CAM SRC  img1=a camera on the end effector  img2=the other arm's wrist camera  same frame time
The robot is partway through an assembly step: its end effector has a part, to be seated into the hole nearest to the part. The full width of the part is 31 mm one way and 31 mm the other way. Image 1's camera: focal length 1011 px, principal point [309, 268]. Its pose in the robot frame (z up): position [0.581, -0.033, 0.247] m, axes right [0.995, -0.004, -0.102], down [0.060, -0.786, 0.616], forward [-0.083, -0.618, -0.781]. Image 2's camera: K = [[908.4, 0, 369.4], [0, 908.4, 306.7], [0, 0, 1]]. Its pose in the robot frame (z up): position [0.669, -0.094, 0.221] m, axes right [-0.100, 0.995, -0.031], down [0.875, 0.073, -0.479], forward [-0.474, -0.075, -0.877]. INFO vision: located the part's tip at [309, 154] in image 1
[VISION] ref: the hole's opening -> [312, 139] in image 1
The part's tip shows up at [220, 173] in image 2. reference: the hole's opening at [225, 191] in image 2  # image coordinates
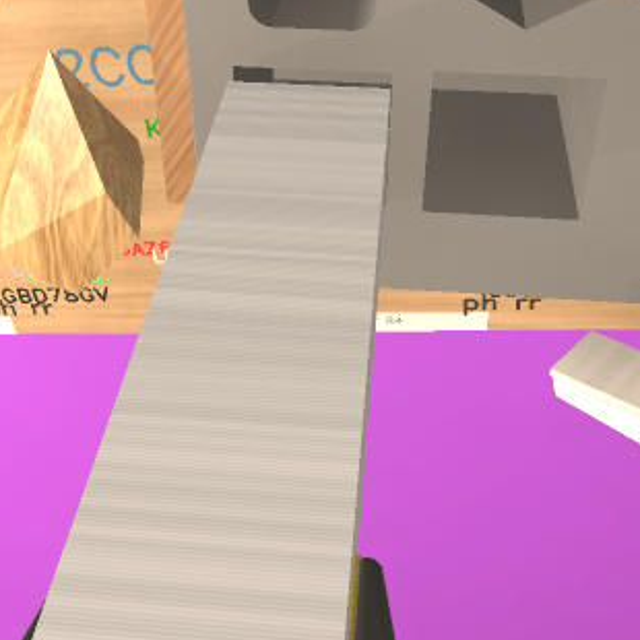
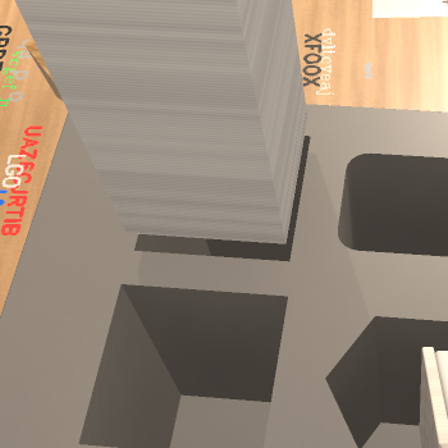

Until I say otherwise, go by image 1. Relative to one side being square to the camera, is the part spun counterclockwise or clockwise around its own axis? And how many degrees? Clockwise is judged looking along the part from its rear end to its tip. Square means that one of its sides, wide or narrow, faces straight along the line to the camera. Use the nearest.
9.7° counterclockwise
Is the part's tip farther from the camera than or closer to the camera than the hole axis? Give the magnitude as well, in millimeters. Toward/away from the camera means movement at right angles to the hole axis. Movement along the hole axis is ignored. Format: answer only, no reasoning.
0.1 mm closer
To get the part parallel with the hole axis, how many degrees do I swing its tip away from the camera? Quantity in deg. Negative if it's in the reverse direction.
0.0
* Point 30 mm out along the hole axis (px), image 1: [295, 224]
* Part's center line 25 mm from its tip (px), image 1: [294, 228]
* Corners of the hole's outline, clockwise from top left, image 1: [232, 66], [392, 73], [385, 206], [240, 198]
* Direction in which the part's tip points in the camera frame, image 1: [0.10, -0.62, 0.78]
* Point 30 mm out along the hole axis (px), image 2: [196, 90]
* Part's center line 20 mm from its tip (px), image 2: [200, 105]
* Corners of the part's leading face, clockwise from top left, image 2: [160, 108], [307, 117], [286, 244], [126, 233]
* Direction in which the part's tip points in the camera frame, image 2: [0.03, 0.48, 0.88]
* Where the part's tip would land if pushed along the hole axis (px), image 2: [225, 191]
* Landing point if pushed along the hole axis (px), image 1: [312, 138]
